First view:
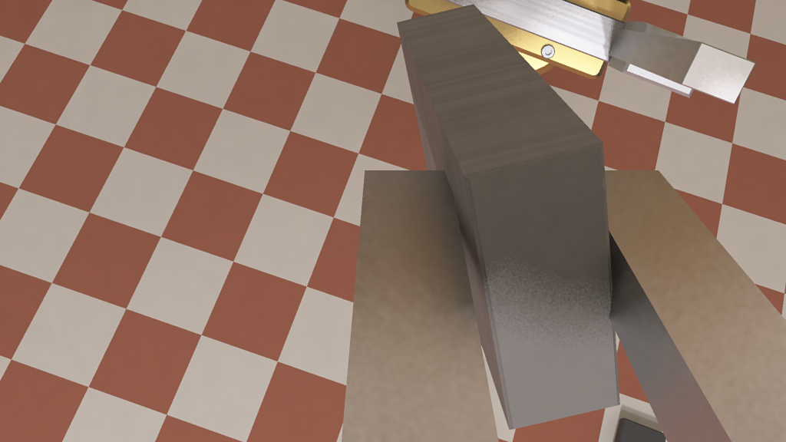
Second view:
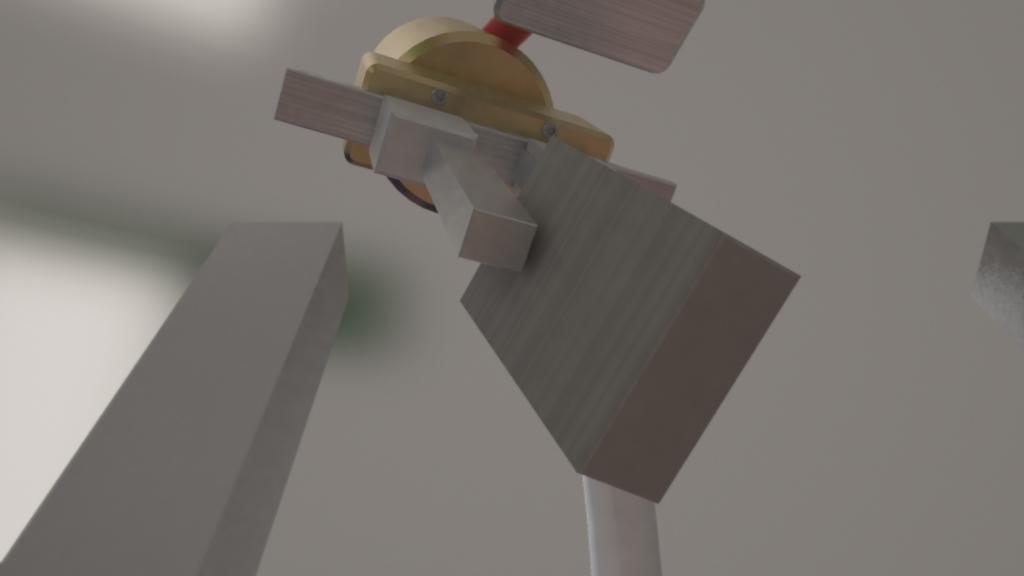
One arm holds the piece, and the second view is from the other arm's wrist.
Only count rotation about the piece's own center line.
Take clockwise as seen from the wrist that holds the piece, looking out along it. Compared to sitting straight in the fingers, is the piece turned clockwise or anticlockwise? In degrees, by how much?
12° anticlockwise
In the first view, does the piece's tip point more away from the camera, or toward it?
Away
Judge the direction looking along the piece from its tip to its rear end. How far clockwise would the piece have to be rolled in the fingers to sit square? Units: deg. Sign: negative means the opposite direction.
-12
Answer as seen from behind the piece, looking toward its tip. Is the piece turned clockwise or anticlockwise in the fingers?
Anticlockwise
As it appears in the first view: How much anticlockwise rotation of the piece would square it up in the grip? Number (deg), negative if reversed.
-12
